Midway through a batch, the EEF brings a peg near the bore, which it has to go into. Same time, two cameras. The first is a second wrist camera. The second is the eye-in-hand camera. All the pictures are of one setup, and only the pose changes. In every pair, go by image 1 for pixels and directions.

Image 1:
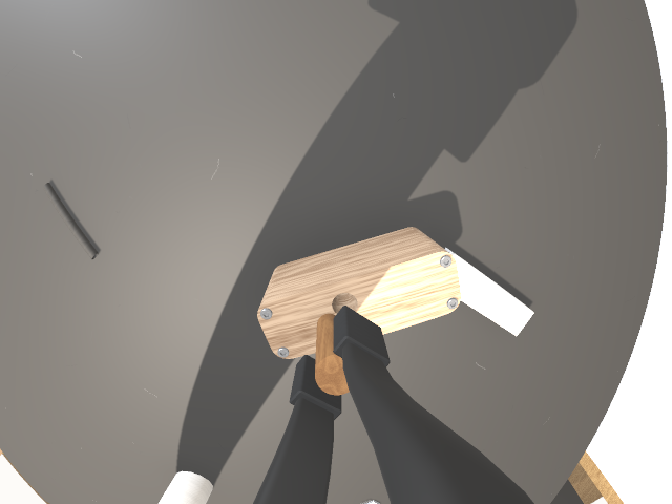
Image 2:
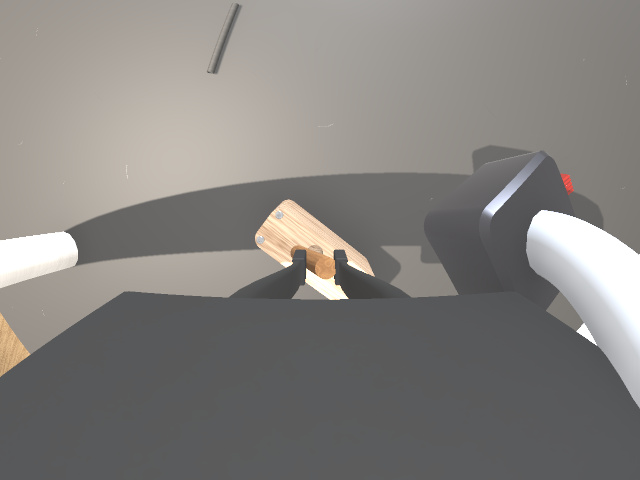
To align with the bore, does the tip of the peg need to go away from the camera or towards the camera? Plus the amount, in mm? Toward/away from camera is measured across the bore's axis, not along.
towards, 8 mm
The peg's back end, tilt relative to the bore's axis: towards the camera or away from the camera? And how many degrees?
towards, 19 deg
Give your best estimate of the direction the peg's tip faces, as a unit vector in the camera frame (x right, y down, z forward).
[-0.05, 0.04, 1.00]

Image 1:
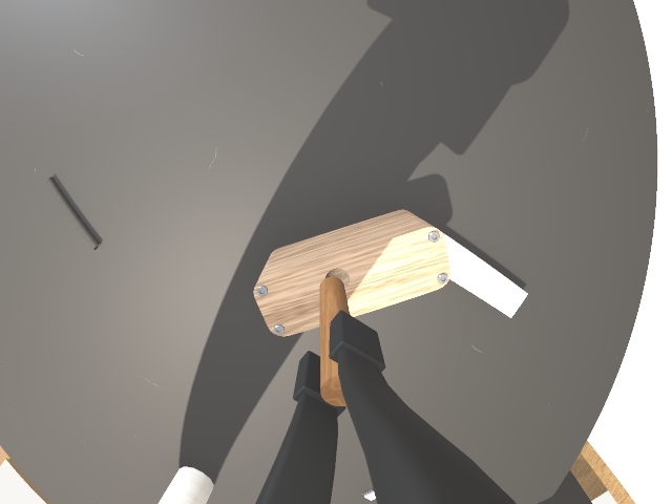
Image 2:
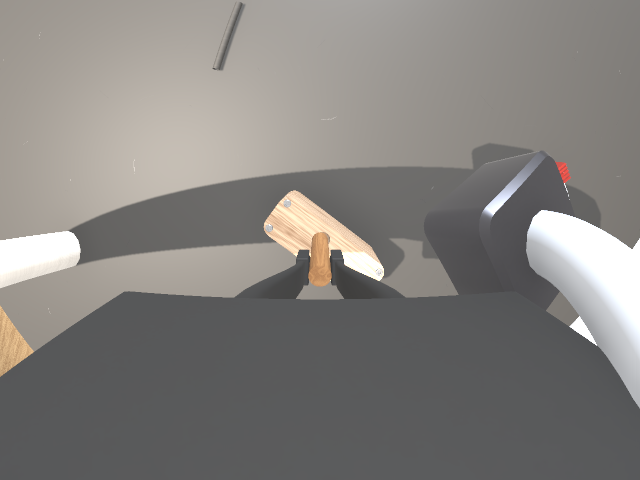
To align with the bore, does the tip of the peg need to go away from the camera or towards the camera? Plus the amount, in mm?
0 mm
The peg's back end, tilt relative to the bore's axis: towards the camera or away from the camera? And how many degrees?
0 deg
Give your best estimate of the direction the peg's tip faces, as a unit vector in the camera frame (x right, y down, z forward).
[-0.05, -0.28, 0.96]

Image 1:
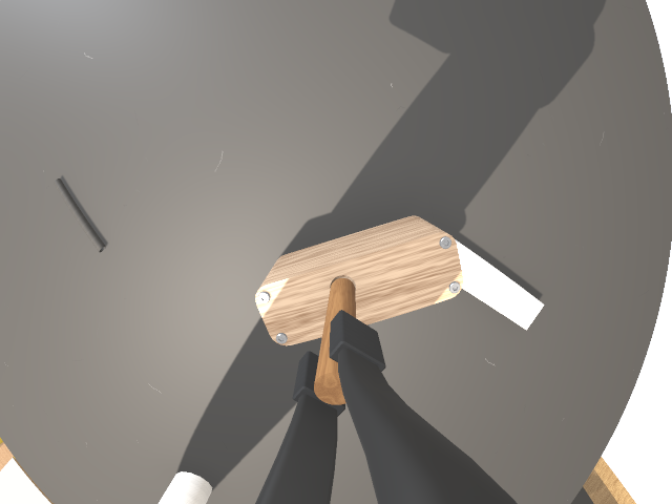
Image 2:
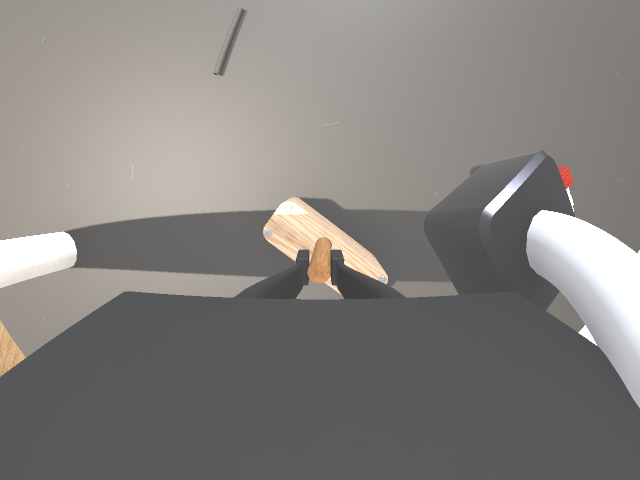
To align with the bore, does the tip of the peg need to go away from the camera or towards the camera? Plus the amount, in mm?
0 mm
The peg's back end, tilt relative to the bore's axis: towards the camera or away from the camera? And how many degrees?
away, 1 deg
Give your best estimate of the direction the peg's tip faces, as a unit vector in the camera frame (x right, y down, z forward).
[0.05, -0.26, 0.96]

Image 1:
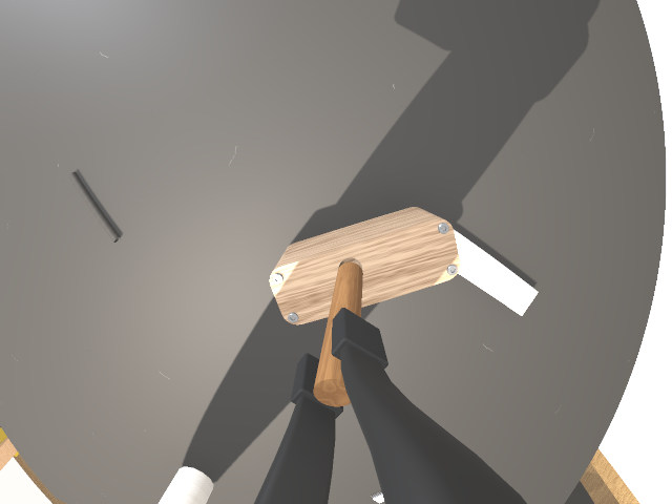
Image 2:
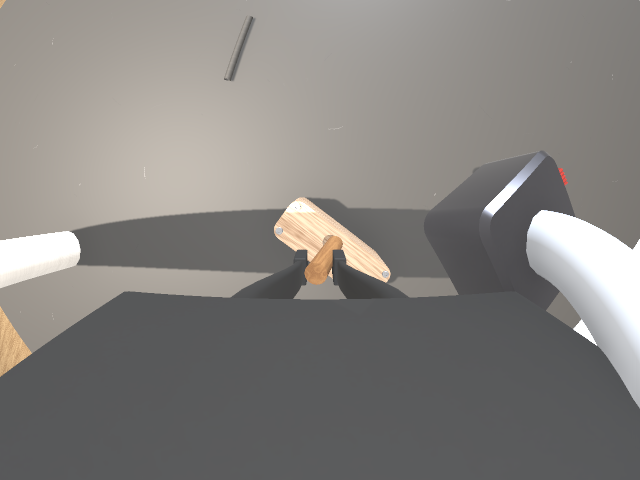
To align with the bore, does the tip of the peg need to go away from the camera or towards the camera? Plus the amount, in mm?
away, 4 mm
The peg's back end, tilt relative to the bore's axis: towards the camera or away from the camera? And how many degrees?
away, 8 deg
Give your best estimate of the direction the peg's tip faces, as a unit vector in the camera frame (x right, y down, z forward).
[0.10, -0.40, 0.91]

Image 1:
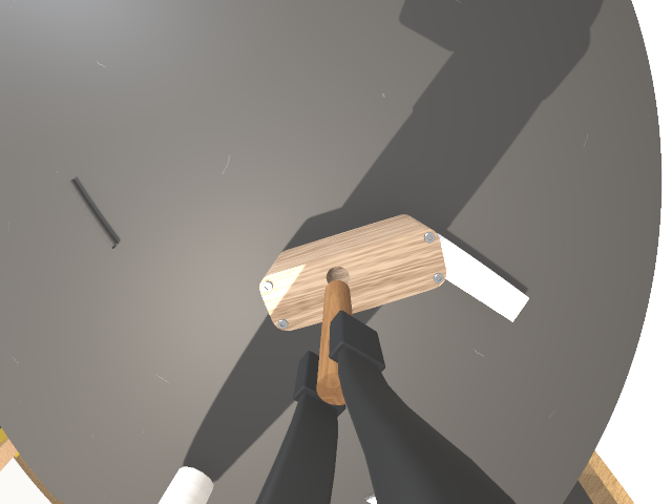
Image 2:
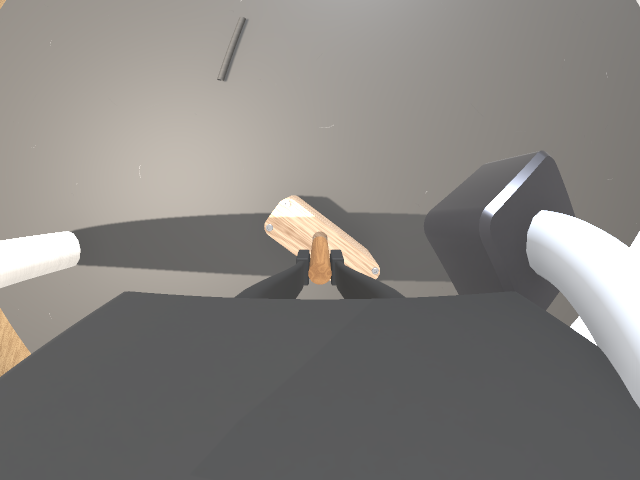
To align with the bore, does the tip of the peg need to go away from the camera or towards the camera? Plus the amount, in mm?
0 mm
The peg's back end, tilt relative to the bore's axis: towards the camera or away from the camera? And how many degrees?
0 deg
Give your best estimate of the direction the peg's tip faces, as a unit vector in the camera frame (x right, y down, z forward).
[0.00, -0.25, 0.97]

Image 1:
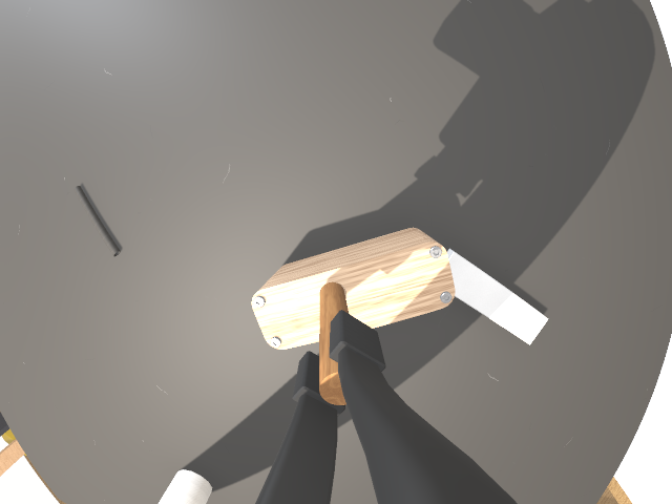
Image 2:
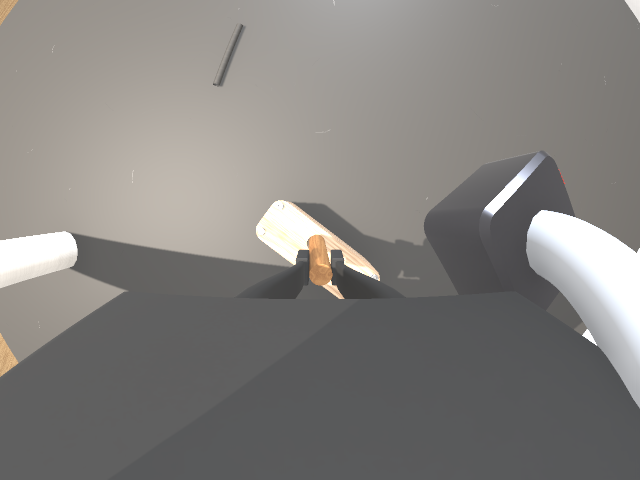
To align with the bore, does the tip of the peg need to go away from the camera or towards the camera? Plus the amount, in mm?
away, 2 mm
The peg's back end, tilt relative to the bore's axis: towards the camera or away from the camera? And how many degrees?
away, 1 deg
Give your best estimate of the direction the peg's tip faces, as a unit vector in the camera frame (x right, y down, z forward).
[-0.04, -0.24, 0.97]
